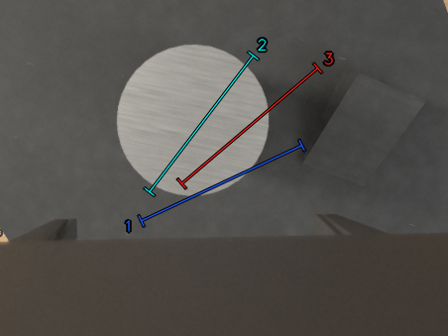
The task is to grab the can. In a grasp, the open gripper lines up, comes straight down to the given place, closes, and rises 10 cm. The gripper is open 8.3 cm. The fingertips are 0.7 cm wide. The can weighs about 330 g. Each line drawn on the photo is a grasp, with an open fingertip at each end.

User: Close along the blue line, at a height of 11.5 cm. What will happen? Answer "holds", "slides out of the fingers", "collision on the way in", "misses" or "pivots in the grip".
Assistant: slides out of the fingers
